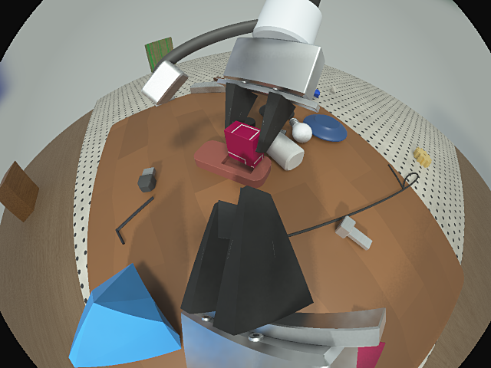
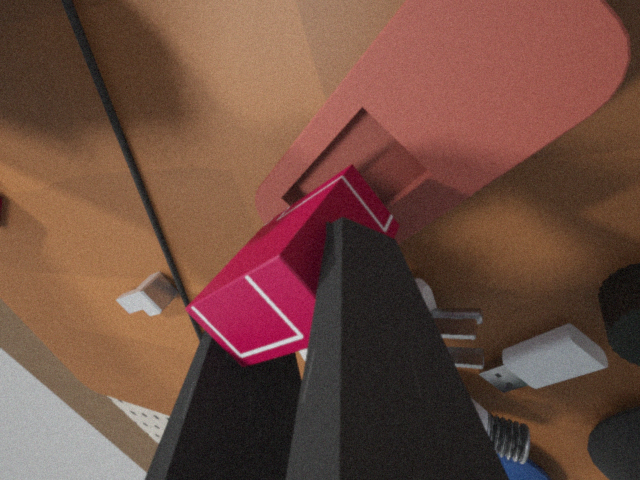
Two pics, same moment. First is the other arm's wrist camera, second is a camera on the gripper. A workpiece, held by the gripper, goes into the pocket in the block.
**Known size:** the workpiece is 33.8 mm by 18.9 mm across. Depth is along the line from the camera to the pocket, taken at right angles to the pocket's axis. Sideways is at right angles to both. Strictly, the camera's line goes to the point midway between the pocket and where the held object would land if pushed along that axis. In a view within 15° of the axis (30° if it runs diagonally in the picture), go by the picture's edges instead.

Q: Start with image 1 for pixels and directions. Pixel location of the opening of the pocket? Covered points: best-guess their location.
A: (240, 161)

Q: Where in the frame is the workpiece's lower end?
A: (246, 157)

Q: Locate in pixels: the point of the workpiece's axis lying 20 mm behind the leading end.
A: (244, 143)

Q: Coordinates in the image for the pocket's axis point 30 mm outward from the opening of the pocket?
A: (238, 140)

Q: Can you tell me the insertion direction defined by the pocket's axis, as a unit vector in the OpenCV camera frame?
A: [0.02, 0.60, 0.80]

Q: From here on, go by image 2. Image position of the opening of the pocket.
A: (348, 187)

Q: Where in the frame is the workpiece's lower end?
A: (327, 223)

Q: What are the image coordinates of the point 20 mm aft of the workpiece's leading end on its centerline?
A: (294, 269)

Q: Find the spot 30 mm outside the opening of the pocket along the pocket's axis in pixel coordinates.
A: (304, 257)

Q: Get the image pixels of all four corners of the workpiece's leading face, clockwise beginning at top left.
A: (266, 222), (352, 163), (400, 224), (308, 269)

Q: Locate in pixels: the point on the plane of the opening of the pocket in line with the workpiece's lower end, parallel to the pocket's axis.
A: (338, 206)

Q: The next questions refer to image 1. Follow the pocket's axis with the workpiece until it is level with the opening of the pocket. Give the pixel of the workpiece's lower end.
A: (246, 162)

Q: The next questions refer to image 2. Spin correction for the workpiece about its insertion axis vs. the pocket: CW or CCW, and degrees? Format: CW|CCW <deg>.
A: CCW 9.2

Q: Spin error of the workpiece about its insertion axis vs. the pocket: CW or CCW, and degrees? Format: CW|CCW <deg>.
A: CW 9.2

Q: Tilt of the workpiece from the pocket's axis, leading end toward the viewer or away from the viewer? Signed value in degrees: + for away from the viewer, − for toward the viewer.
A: 1.8

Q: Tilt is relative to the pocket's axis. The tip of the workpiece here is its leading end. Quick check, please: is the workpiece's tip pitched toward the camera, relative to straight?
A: No

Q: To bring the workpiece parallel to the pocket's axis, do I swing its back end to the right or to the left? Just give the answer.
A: Right

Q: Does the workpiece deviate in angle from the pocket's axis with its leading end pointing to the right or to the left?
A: Right

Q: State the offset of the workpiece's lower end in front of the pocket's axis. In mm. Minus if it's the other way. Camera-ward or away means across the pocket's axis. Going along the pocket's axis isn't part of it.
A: -7

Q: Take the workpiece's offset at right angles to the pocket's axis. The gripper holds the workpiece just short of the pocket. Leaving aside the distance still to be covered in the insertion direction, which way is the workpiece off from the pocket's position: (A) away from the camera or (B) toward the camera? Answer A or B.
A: A
